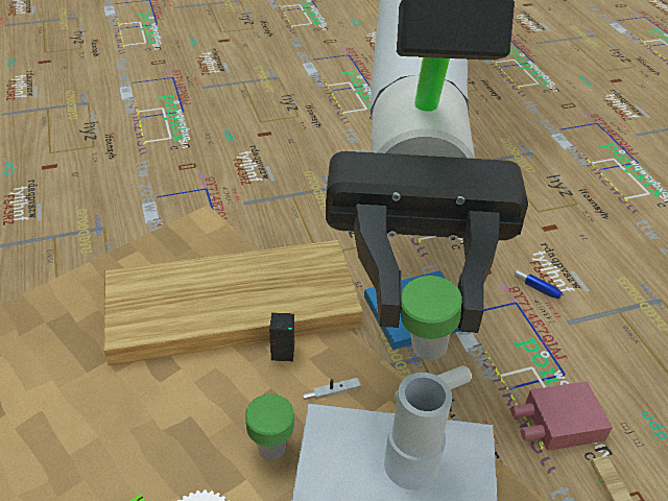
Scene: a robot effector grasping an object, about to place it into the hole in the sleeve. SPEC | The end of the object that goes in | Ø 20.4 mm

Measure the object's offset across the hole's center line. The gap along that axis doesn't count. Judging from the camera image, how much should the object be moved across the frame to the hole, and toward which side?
2.3 mm toward the right
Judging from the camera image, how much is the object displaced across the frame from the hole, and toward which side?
2.3 mm toward the left
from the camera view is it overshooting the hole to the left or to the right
to the left
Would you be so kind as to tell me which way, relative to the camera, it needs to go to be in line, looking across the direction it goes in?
Toward the camera
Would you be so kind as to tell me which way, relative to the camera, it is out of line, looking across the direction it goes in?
Away from the camera
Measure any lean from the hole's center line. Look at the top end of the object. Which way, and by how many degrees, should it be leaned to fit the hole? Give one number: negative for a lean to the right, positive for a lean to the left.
-6°
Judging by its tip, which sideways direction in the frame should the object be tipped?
Left
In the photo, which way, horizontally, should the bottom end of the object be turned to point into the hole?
Left
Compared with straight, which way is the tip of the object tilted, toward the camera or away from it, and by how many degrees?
Away from the camera, 5°
